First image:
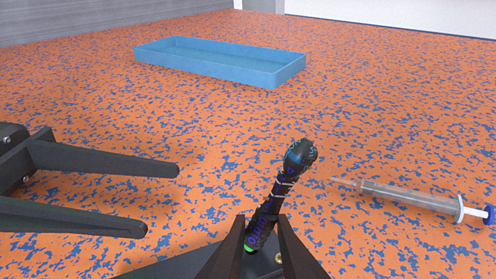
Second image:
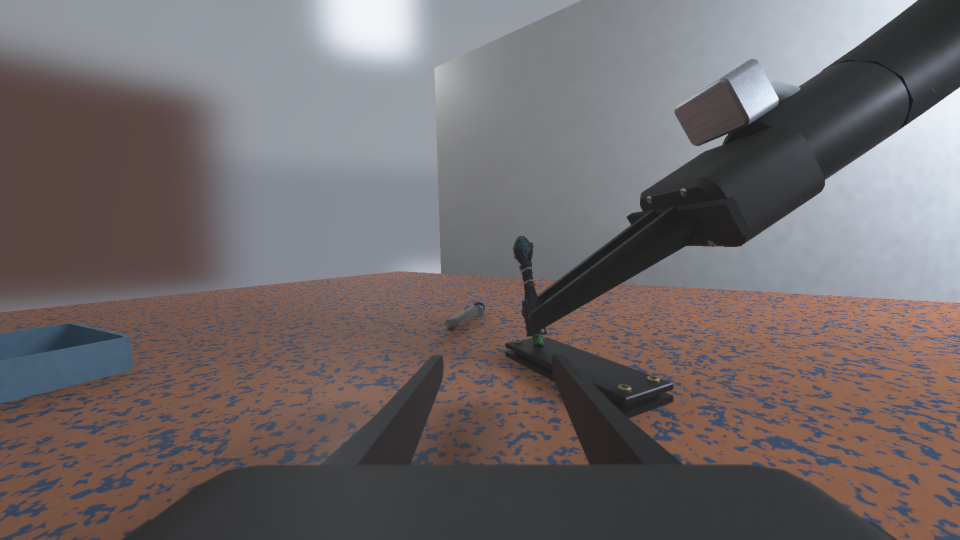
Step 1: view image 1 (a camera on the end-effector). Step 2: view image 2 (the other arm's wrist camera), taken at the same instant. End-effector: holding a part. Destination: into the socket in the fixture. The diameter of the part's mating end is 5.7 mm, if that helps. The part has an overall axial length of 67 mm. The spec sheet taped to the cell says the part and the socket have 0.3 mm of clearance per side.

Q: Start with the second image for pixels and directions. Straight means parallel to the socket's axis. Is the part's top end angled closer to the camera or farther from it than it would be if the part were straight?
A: It's angled farther from the camera.

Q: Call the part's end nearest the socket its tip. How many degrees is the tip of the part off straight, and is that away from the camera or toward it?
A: 22°, toward the camera

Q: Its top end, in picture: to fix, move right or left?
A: right

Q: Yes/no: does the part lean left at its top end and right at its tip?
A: yes
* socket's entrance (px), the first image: (251, 249)
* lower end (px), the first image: (249, 247)
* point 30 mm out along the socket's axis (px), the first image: (250, 206)
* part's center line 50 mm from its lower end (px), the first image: (290, 172)
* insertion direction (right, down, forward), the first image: [0.03, 0.86, 0.52]
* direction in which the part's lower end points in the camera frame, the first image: [-0.37, 0.82, 0.43]
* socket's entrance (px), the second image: (538, 346)
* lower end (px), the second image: (538, 344)
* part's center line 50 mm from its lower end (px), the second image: (524, 262)
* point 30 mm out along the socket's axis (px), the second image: (537, 294)
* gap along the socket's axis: 1.7 mm
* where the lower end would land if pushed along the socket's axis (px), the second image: (538, 346)
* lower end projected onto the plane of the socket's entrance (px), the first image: (249, 249)
